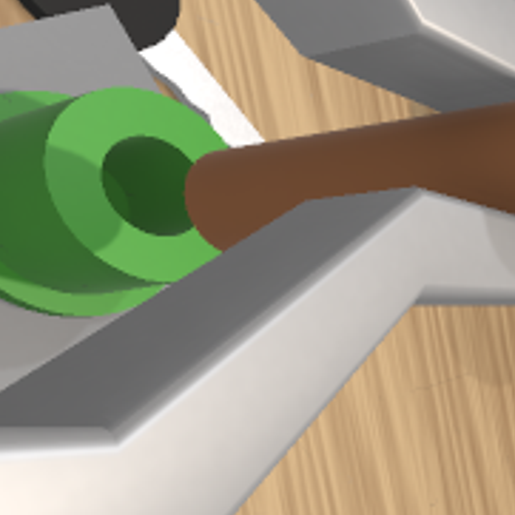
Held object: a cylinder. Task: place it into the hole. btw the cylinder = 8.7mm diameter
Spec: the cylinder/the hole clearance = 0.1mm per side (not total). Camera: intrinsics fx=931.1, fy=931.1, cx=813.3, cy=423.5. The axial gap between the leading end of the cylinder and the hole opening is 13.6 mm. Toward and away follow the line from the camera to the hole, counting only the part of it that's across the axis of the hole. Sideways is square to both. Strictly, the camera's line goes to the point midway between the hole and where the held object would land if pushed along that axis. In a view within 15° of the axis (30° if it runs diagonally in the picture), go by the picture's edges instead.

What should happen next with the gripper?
Swing the cylinder's back end 3° toward the top of the picture, pivoting on its tip. Shift the cylinder 2.7 mm toward the top of the picture and 3.3 mm further from the camera. Then slide it straight in.

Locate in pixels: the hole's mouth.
(156, 186)

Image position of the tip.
(232, 205)

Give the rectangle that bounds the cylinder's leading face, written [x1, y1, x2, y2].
[187, 159, 273, 250]

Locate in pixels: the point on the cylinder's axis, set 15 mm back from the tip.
(367, 187)

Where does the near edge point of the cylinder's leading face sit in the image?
(191, 214)

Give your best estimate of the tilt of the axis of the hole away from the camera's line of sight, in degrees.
32°

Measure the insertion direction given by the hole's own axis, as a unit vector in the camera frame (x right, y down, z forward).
[-0.90, 0.03, 0.43]

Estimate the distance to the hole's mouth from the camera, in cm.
10.5 cm

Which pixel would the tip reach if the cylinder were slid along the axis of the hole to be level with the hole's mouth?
(134, 224)
